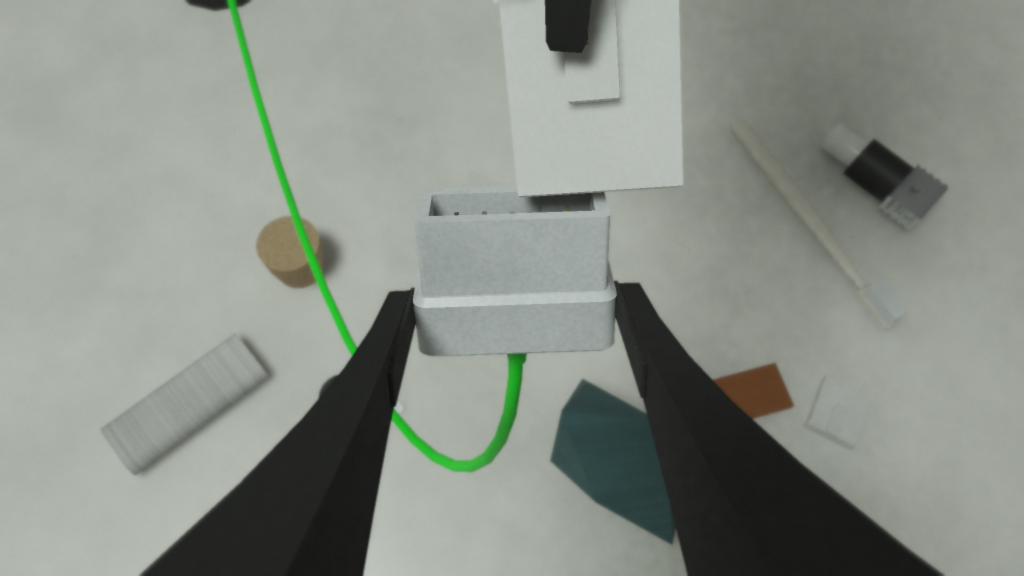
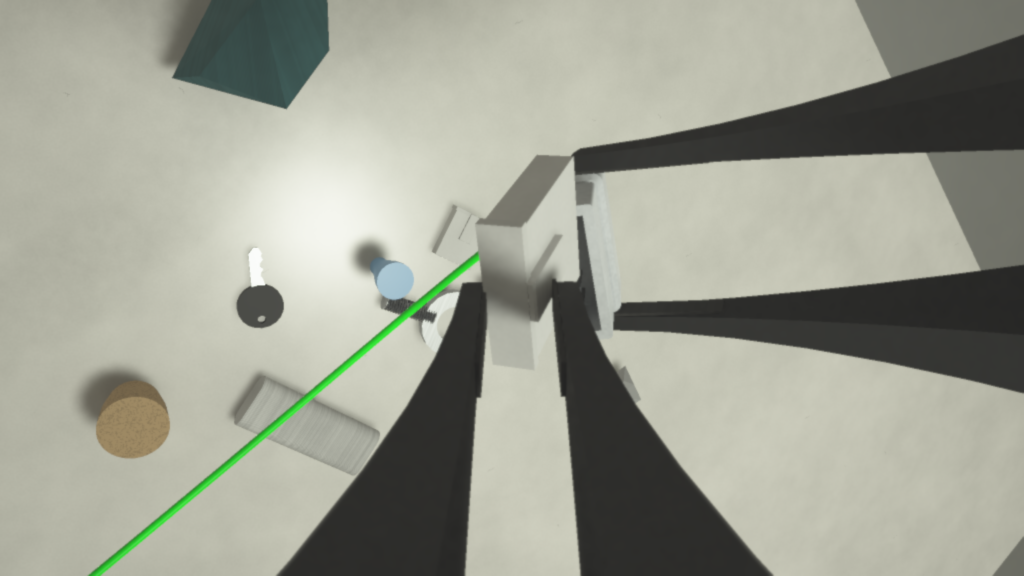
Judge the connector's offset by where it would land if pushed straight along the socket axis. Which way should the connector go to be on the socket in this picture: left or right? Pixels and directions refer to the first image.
left

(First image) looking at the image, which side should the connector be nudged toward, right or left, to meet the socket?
left

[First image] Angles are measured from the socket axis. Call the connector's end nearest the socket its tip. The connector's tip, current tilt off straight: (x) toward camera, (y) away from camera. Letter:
x

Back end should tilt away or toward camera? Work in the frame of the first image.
toward

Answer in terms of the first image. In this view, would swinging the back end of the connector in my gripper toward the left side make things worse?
Yes

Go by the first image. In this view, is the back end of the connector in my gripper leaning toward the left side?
Yes

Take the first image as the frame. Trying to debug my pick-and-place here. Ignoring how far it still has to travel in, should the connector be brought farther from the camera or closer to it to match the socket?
Closer

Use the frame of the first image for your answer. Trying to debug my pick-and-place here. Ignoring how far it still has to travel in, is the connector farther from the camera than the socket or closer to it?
Farther

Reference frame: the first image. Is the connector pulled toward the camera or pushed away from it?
pushed
